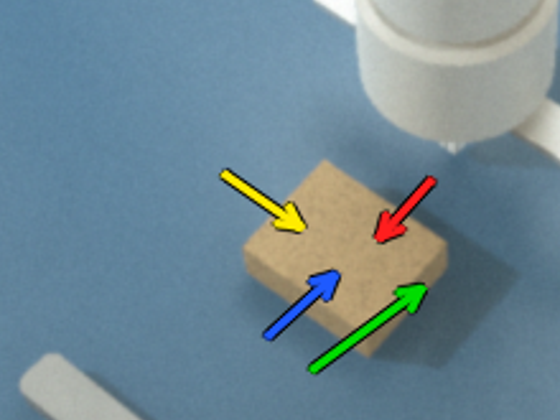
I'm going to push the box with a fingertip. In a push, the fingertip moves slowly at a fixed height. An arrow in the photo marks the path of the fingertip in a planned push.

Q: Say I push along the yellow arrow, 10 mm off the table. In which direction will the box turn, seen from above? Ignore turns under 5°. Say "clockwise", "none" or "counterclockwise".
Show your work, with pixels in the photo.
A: The push goes from [225, 174] to [299, 226].
In the photo, it goes mostly right.
The center of mass is at [345, 257].
The push's line passes through the center of mass.
Pushing right, through the center of mass, slides it with almost no turn.
Answer: none
